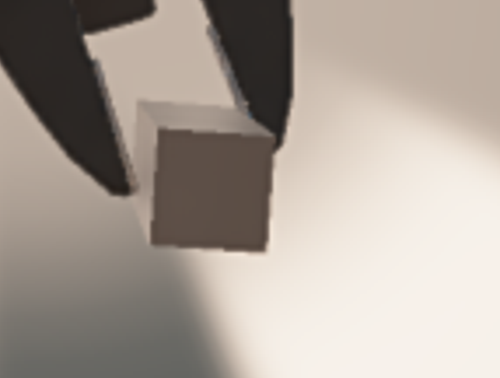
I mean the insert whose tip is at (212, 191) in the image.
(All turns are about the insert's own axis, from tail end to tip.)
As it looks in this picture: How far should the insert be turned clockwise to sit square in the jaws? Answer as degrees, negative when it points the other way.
-20
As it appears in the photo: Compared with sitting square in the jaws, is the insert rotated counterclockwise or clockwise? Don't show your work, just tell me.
Clockwise
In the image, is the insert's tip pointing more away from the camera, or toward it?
Toward
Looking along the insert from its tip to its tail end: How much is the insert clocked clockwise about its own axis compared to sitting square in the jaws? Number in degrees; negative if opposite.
20
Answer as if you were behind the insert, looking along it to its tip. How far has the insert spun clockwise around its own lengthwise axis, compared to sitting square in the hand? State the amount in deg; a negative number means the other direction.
-20
